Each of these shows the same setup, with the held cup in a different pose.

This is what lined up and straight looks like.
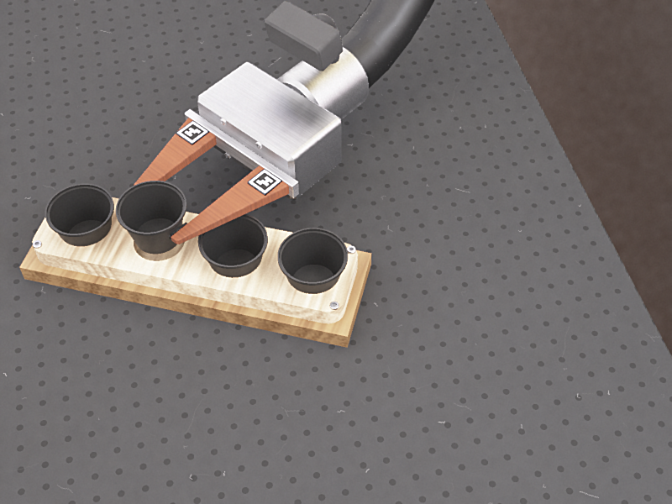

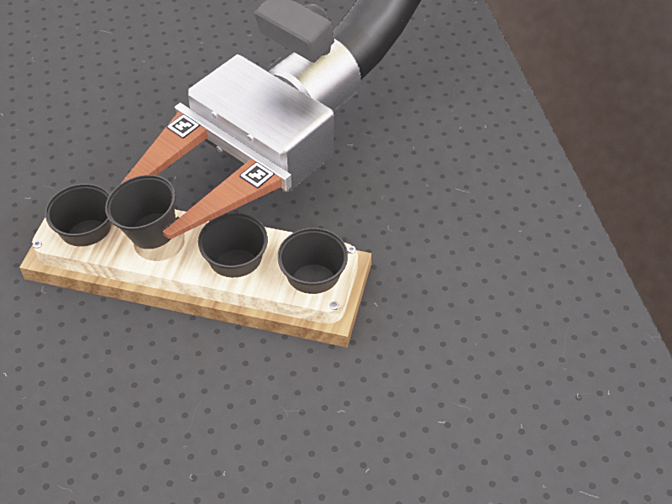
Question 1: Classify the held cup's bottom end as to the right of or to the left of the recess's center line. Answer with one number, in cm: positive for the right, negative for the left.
-0.20

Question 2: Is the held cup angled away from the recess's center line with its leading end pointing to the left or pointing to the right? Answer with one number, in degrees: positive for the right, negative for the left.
7

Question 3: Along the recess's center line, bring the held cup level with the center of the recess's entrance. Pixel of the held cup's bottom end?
[156, 244]

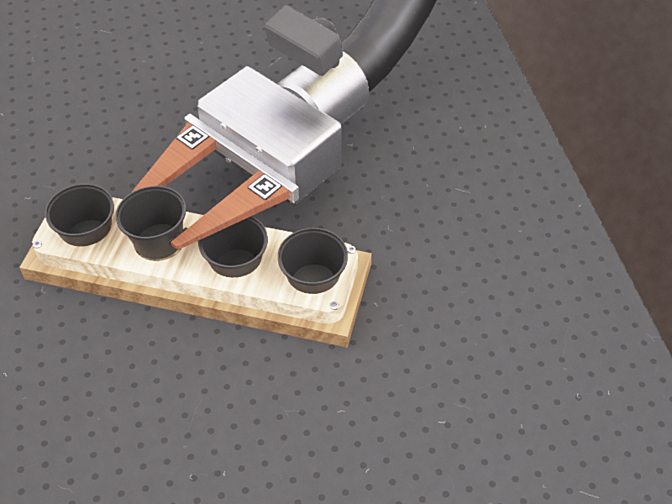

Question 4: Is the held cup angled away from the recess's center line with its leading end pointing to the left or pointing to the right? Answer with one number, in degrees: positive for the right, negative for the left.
2

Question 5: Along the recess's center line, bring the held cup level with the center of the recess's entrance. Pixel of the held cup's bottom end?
[160, 245]
